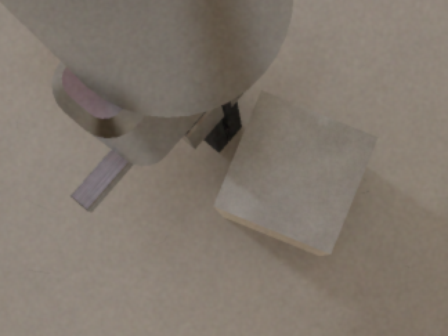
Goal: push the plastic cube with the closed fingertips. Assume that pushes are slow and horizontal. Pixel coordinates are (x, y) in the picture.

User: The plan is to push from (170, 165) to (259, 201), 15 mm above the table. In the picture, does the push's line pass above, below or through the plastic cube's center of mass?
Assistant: Below it

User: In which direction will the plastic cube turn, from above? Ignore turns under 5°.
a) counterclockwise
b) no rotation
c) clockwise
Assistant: a
